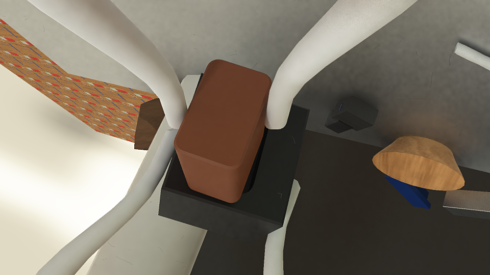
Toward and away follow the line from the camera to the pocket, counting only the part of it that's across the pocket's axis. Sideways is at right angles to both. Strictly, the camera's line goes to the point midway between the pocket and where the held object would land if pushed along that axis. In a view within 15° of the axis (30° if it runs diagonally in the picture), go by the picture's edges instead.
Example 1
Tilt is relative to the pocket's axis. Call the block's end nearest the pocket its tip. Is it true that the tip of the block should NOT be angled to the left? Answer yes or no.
no

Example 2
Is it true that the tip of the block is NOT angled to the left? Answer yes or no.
yes

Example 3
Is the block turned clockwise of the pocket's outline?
Yes.

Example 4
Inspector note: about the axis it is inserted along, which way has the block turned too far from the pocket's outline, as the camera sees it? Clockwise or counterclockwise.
clockwise

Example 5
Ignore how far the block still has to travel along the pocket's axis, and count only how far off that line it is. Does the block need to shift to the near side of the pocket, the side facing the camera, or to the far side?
far

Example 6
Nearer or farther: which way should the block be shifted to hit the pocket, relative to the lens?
Farther

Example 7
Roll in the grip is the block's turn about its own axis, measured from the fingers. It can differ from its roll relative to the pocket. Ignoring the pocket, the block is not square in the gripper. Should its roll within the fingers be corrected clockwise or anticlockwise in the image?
Anticlockwise
